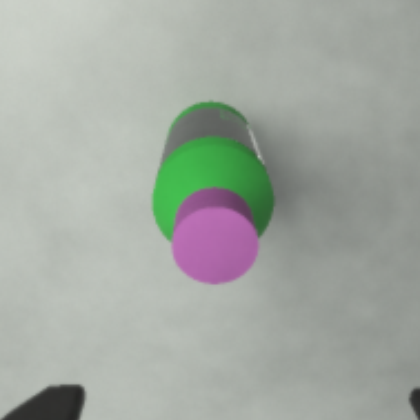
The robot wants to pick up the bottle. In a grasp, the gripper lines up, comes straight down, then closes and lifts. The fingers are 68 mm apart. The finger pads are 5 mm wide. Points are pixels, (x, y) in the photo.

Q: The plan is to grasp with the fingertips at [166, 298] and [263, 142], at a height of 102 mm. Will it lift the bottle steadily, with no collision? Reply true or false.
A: true
